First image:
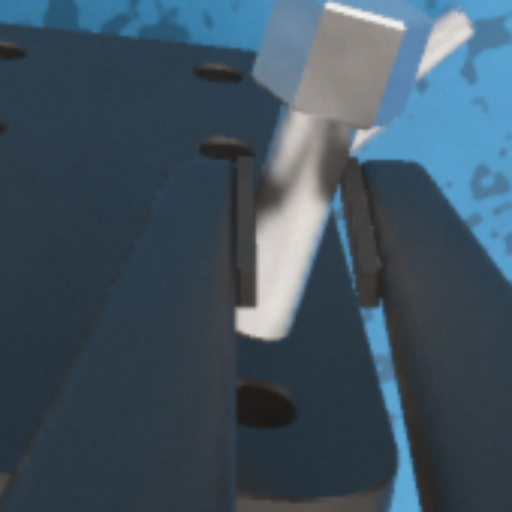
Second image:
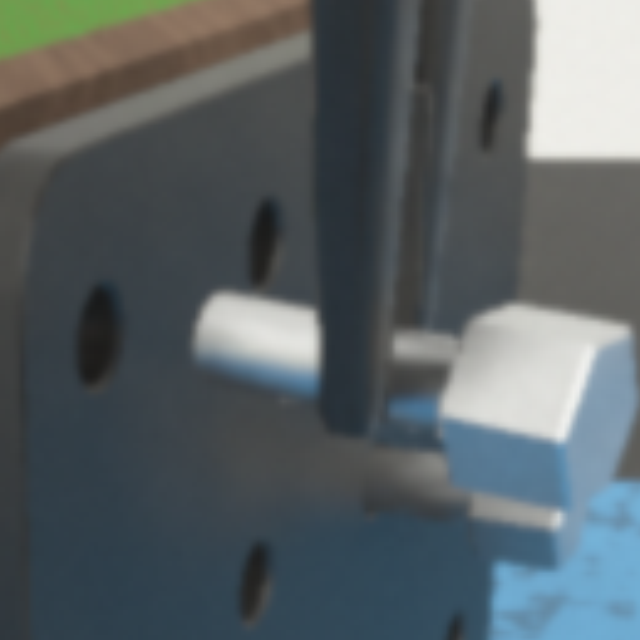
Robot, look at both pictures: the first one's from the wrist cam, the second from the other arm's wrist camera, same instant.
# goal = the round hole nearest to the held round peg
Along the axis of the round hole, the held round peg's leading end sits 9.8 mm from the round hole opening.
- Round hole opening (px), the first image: (256,402)
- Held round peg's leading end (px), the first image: (252,325)
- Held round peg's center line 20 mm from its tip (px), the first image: (307,154)
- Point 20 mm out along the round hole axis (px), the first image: (281,236)
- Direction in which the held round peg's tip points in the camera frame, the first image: [-0.28, 0.91, 0.31]
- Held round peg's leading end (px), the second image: (210,336)
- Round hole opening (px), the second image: (100,337)
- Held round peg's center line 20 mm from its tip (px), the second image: (412,380)
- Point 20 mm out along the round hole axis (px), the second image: (311,366)
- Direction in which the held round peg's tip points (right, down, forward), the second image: [-0.84, -0.28, 0.46]
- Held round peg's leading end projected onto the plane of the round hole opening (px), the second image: (109,323)
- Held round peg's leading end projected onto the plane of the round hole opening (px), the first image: (240,405)
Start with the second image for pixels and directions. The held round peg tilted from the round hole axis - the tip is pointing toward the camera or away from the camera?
Away
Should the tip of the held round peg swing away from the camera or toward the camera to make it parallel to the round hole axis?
Toward
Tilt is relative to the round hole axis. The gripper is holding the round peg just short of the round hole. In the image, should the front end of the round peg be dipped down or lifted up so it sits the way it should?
down
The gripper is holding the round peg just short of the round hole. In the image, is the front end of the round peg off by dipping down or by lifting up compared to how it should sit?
up
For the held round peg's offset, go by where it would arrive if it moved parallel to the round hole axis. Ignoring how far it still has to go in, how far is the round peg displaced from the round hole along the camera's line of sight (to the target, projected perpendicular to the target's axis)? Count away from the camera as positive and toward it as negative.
+1 mm
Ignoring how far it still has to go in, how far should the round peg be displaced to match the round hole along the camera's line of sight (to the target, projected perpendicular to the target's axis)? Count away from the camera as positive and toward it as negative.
-1 mm
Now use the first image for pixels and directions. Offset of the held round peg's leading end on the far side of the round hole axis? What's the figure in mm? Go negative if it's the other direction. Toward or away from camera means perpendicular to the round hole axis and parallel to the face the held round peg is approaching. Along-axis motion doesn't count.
-1
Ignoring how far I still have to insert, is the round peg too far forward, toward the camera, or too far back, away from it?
It's too far forward.
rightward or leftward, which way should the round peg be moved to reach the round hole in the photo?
rightward
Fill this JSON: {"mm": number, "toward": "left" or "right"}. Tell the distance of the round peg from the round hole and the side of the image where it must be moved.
{"mm": 2, "toward": "right"}
